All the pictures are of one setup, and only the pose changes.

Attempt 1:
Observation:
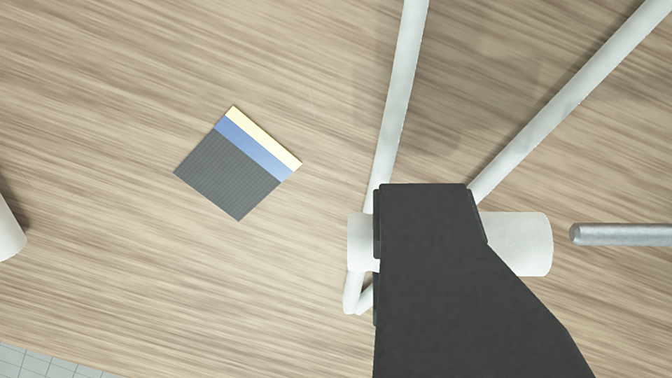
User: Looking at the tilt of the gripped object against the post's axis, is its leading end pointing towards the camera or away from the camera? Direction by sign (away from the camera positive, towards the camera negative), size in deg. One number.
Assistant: 0
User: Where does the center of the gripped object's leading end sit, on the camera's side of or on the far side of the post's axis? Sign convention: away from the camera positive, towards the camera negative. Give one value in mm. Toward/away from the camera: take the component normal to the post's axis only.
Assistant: 1

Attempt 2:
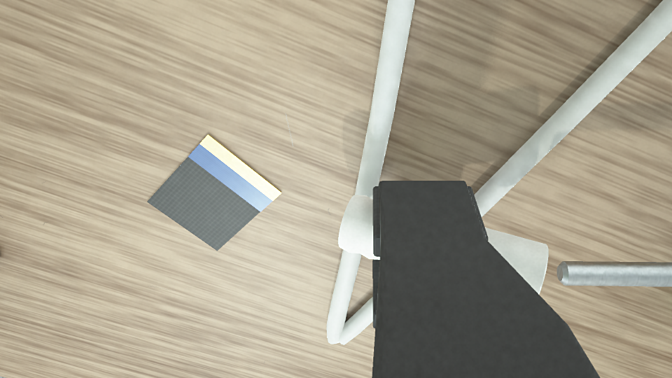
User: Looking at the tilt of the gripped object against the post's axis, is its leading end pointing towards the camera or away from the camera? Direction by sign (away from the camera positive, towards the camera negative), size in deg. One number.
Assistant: -8
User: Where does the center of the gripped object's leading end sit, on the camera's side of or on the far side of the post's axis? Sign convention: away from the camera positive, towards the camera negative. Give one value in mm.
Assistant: 1

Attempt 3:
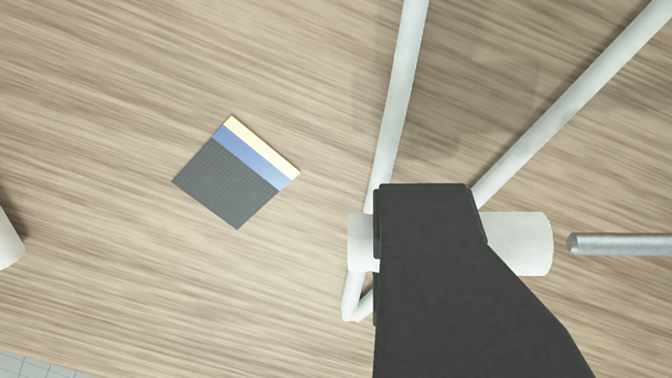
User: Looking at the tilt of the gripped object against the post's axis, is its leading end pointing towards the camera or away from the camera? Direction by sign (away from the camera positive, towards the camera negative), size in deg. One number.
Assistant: 0
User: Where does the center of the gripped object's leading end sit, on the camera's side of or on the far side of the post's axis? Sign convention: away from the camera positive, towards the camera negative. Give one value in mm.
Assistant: 0

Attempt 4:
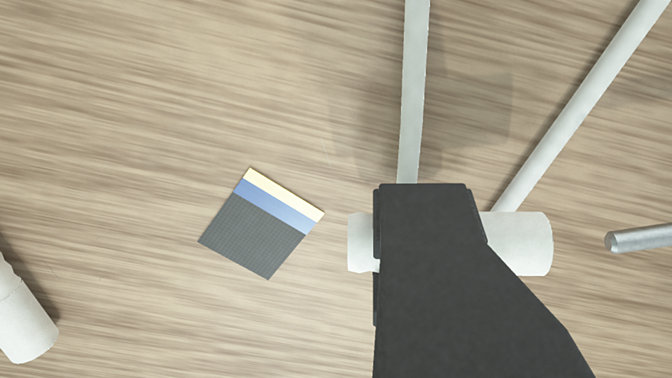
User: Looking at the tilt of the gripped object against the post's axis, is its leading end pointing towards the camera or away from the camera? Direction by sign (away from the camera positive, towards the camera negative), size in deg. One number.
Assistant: 2
